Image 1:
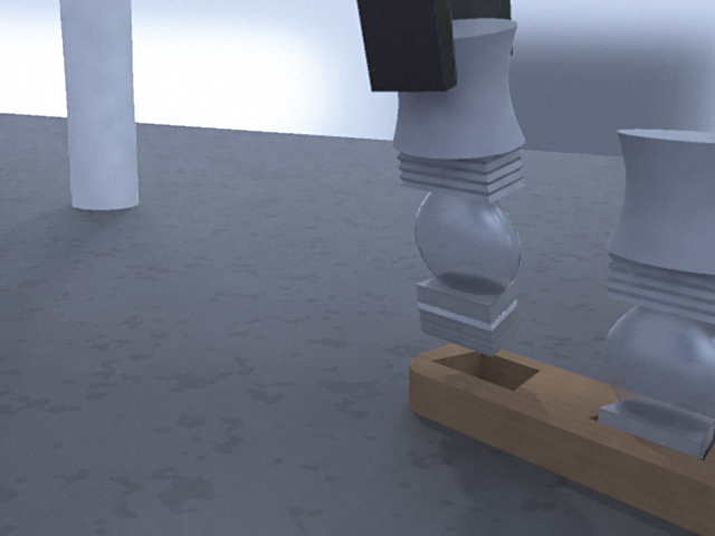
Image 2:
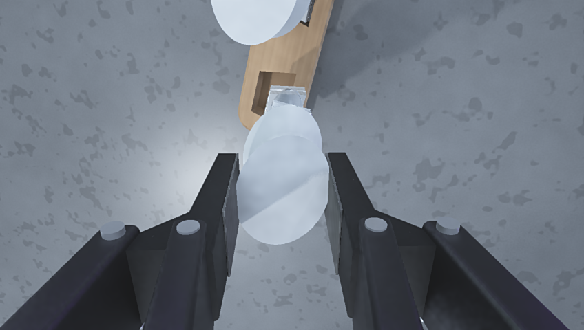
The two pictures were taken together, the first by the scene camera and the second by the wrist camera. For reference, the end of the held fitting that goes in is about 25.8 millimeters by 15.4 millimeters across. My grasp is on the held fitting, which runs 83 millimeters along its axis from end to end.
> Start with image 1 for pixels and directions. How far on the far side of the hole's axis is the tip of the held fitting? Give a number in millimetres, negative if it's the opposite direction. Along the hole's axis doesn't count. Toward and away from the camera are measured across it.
-6.1

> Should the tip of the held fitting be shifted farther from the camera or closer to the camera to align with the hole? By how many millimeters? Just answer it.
farther, 6.1 mm

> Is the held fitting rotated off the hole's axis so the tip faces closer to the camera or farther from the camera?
farther

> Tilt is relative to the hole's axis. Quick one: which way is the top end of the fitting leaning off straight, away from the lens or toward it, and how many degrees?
Toward the lens, 10.4°

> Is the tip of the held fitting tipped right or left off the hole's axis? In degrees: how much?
right, 7.7 deg
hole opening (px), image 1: [490, 367]
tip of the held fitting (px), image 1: [474, 333]
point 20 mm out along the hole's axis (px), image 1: [495, 301]
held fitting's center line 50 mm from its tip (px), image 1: [458, 162]
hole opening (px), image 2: [272, 96]
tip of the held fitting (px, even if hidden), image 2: [281, 107]
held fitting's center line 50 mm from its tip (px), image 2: [282, 148]
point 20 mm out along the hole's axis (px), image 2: [262, 105]
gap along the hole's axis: 11.9 mm
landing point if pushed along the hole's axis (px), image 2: [286, 102]
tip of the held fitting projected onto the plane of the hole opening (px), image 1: [471, 373]

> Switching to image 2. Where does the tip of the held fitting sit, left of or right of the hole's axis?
right

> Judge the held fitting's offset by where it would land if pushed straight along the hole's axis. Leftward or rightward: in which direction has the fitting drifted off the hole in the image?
Rightward
